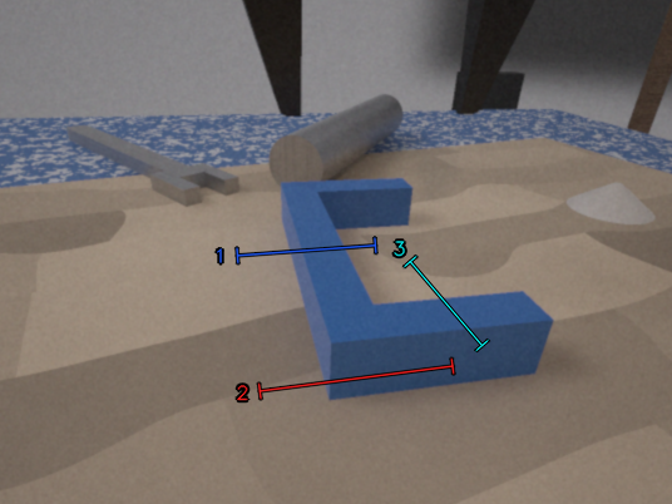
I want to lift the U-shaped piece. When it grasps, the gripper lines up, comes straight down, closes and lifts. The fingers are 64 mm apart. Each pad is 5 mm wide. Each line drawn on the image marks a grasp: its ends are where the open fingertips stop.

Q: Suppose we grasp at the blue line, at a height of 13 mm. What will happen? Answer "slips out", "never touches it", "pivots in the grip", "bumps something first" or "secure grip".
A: secure grip
